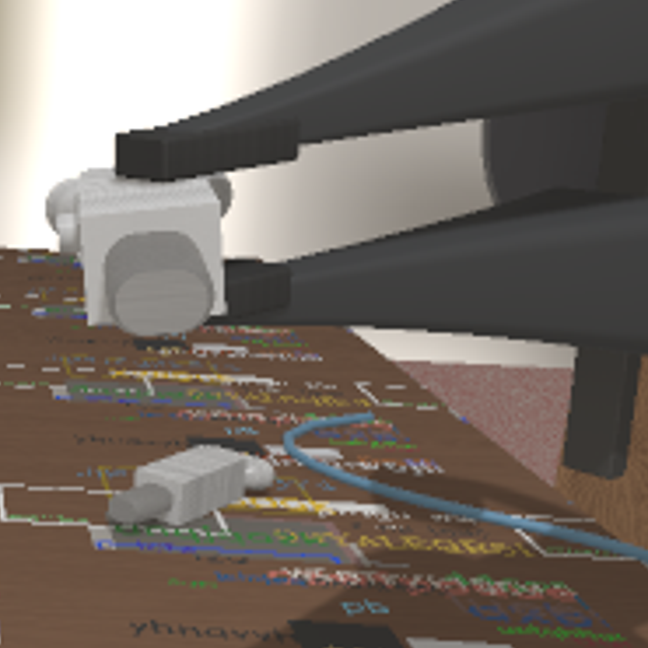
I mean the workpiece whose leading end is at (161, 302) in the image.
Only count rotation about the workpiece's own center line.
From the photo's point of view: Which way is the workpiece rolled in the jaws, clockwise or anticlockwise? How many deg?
5 degrees anticlockwise

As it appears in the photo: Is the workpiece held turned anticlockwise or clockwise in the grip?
Anticlockwise

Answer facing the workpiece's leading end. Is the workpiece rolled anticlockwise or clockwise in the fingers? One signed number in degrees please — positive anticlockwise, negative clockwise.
5
